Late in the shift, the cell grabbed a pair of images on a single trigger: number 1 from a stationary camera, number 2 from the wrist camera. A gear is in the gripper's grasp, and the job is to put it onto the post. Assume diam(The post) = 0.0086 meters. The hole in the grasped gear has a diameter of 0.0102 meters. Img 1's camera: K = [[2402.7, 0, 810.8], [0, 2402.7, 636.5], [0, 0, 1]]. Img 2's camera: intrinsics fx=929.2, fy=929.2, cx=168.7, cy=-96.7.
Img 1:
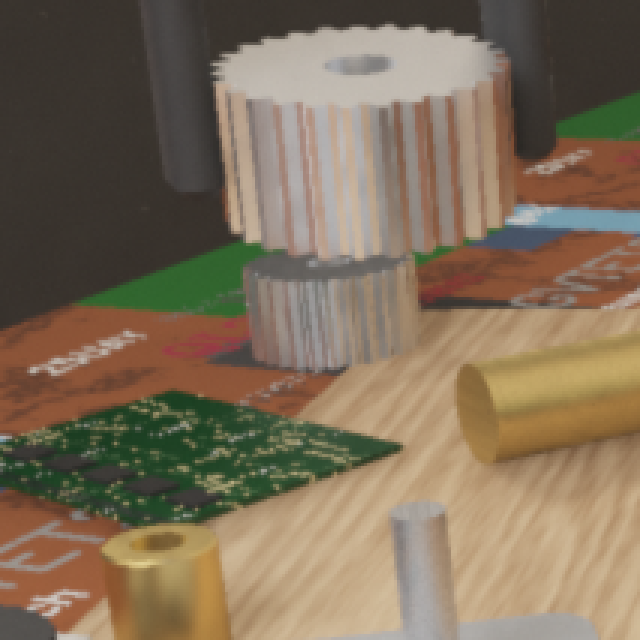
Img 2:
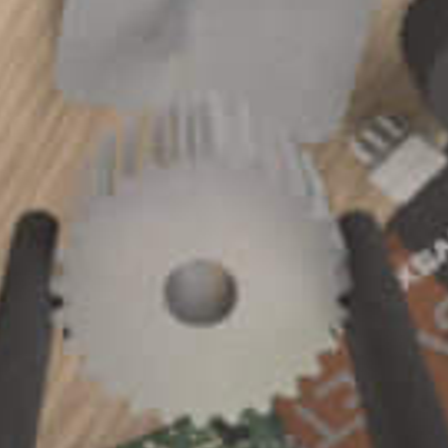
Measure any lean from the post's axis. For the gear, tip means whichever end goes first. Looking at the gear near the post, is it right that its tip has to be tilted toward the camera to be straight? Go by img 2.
Yes

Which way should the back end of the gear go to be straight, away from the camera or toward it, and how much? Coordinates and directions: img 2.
Away from the camera, 7 degrees.

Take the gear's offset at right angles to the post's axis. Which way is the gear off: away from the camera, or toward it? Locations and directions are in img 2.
away

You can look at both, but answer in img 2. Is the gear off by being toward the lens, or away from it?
Away from the lens, 2.1 mm.

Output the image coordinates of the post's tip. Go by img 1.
[417, 510]

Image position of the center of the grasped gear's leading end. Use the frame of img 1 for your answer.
[373, 210]

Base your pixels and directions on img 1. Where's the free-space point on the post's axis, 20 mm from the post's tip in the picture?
[403, 382]

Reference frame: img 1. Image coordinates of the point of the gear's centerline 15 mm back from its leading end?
[364, 108]

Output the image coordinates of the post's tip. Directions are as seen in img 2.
[183, 71]

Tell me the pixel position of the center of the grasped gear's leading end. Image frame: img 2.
[195, 215]

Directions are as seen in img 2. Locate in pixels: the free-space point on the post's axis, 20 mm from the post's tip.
[184, 121]

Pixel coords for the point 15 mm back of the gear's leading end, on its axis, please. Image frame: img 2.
[198, 268]

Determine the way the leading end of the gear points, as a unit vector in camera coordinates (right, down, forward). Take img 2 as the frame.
[-0.01, -0.17, 0.99]

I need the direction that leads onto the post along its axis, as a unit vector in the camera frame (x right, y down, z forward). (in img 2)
[0.00, -0.29, 0.96]

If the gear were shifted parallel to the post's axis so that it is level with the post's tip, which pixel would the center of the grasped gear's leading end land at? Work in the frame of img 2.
[189, 79]

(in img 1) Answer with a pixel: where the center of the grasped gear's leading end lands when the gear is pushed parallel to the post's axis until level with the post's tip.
[405, 507]
